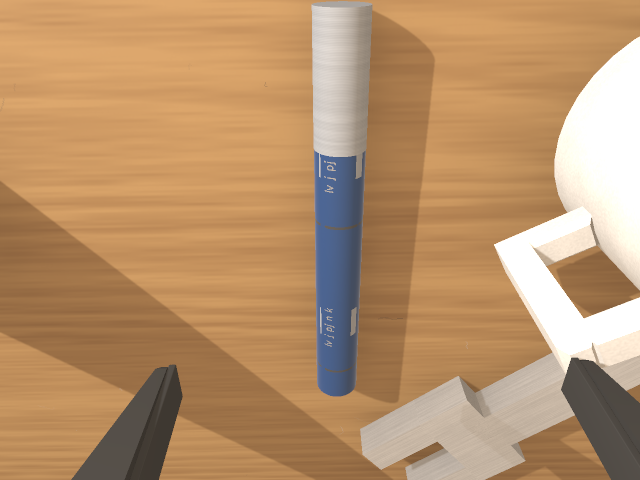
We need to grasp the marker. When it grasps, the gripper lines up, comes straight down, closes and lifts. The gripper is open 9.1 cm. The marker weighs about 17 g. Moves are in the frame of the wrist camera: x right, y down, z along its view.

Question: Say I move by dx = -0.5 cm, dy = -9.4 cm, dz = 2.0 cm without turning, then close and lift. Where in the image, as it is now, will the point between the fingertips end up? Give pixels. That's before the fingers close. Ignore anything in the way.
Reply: (348, 13)

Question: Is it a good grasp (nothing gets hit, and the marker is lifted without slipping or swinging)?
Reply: Yes.
